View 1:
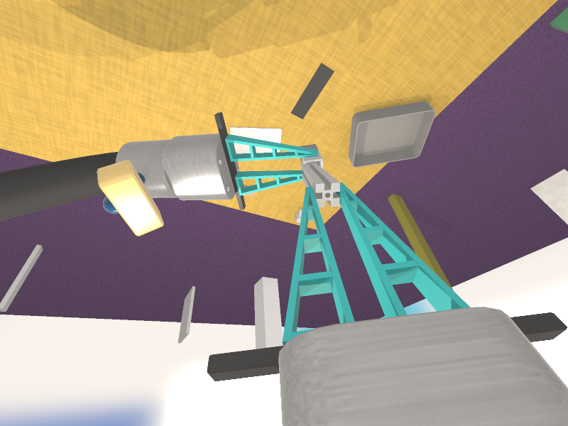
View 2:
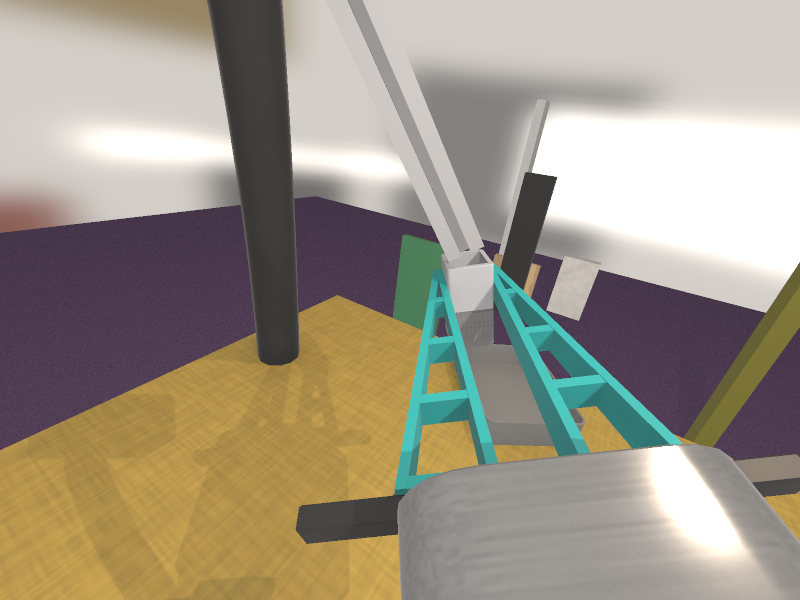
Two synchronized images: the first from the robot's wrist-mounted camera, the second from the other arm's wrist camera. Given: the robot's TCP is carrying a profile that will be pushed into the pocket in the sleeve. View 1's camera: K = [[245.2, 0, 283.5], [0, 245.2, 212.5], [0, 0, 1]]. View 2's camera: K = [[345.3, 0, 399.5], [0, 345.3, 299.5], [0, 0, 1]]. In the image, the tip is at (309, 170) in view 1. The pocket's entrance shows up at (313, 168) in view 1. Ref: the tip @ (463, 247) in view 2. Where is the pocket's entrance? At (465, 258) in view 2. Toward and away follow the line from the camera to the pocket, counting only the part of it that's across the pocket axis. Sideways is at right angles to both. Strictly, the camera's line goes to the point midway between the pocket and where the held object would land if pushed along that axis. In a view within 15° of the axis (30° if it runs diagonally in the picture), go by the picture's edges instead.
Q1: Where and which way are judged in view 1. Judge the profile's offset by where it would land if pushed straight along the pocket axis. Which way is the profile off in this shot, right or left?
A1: It's off to the left.

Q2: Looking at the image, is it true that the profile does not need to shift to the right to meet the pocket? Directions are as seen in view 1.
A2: No
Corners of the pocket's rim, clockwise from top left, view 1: (306, 162), (321, 160), (321, 173), (306, 175)
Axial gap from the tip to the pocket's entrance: 7.4 mm
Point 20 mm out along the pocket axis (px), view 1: (317, 177)

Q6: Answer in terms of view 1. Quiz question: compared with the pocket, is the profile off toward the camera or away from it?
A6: Toward it

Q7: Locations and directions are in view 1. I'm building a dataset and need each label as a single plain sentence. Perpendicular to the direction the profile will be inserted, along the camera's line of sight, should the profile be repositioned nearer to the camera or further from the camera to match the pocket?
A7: It should be repositioned further from the camera.

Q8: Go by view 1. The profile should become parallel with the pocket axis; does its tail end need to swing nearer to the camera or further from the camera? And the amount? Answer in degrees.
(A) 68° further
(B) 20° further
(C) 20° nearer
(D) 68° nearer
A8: B

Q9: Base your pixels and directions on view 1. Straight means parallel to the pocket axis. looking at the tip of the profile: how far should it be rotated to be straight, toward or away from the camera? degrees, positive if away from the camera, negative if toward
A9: -20°
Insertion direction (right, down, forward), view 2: [0.12, 0.88, 0.45]
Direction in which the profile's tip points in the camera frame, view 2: [0.45, 0.78, 0.44]
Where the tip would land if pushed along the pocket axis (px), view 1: (308, 167)
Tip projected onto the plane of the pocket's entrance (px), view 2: (464, 264)

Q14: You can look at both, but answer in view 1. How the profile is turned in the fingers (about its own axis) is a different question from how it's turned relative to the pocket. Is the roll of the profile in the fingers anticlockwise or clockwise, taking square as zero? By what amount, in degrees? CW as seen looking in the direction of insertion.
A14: Clockwise, 4°
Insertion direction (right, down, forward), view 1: [-0.07, -0.61, 0.79]
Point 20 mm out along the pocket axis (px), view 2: (464, 213)
